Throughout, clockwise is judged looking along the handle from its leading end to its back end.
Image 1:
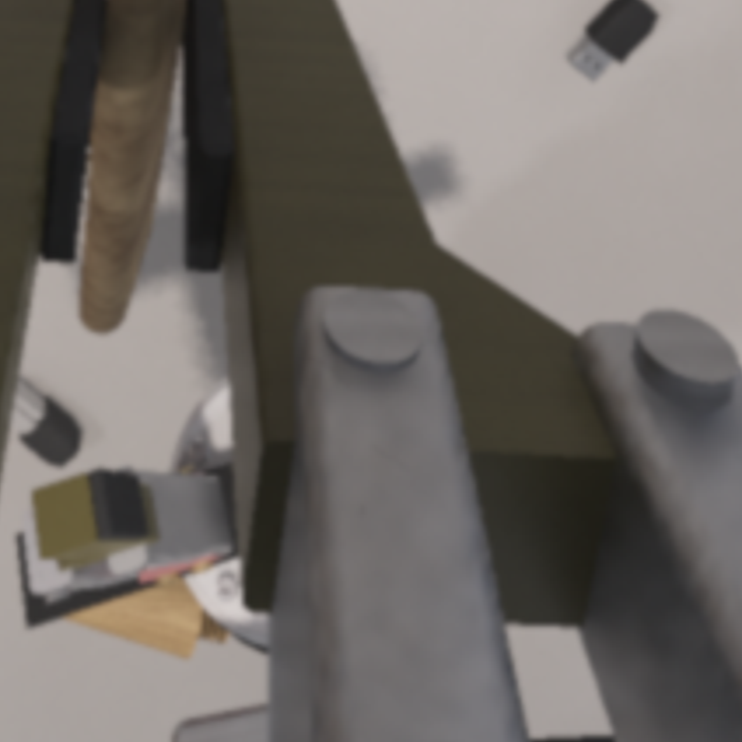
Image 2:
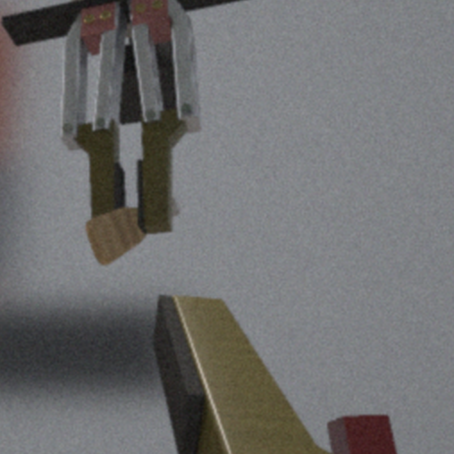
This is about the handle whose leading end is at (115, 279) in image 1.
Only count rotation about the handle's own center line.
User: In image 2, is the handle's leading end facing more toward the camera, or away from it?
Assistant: toward
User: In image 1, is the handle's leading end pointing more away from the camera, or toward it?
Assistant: away
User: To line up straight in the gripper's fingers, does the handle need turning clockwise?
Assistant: yes
